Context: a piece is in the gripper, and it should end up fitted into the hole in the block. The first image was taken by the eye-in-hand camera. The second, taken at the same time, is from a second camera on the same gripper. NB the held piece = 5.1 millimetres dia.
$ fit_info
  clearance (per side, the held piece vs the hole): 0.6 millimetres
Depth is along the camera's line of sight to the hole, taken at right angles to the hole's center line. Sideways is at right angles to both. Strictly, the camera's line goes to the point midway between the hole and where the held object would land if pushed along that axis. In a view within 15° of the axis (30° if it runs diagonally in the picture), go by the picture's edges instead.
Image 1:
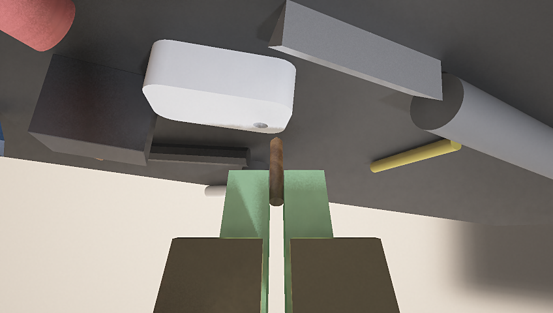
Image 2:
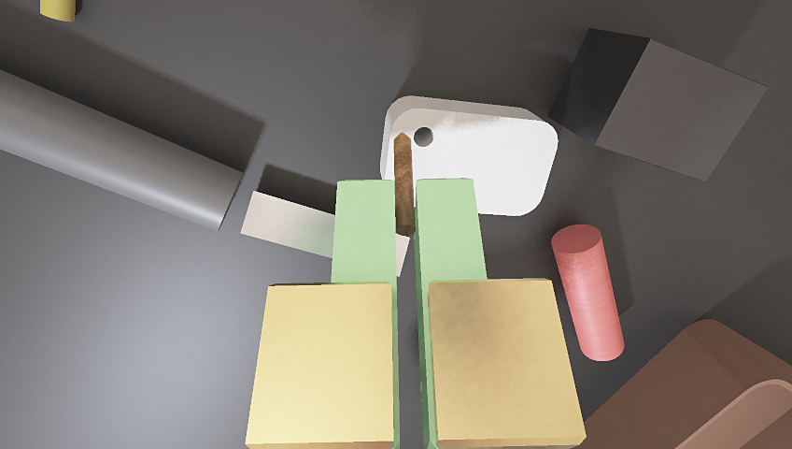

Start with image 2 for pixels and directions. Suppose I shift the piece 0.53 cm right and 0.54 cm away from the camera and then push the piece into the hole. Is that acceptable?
Not yet. Swing the piece's back end 17 degrees right and 25 degrees toward the camera, pivoting on its leading end. Then make that move, and guide it straight in.

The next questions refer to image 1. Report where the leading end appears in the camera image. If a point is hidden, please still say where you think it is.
(276, 137)

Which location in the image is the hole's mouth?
(260, 125)

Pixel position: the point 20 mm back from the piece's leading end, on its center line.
(276, 173)

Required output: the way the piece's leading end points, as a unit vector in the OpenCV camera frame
[0.00, -0.70, 0.71]

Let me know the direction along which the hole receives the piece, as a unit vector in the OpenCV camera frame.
[0.10, -0.96, 0.27]

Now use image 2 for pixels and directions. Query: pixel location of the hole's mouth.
(423, 137)

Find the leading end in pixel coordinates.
(402, 133)

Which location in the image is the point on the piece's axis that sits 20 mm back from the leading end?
(404, 188)

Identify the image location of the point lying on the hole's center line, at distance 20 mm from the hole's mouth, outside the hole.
(435, 159)

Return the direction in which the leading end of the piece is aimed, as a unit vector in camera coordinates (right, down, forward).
[-0.02, -0.84, 0.54]

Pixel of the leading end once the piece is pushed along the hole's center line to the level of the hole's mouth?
(400, 129)

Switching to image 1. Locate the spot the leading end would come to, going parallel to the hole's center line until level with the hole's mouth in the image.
(277, 129)
